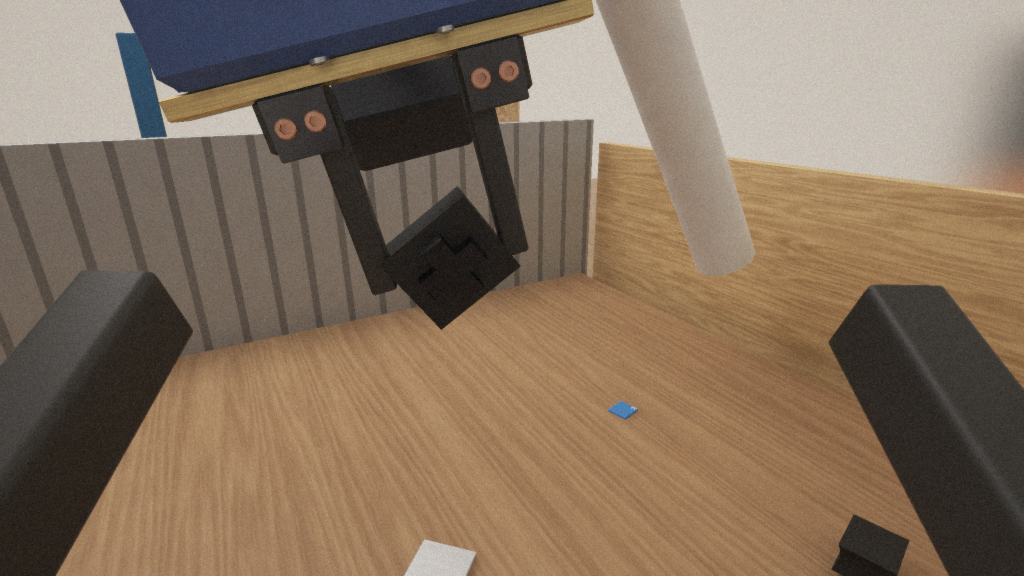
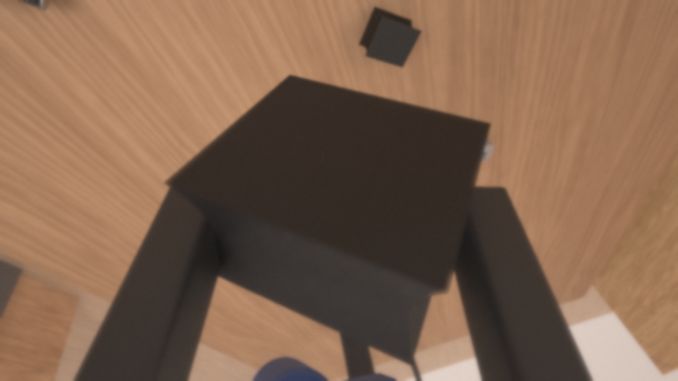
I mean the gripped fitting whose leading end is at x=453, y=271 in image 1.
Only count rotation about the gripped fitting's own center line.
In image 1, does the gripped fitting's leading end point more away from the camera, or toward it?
Toward
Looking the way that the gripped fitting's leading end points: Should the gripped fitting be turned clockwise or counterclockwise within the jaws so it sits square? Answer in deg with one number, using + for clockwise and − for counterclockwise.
-24
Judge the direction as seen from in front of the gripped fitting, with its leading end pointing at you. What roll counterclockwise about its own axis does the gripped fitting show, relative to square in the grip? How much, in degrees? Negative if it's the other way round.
+24
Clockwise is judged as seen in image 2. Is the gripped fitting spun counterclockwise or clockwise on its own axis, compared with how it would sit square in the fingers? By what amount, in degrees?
Clockwise, 24°
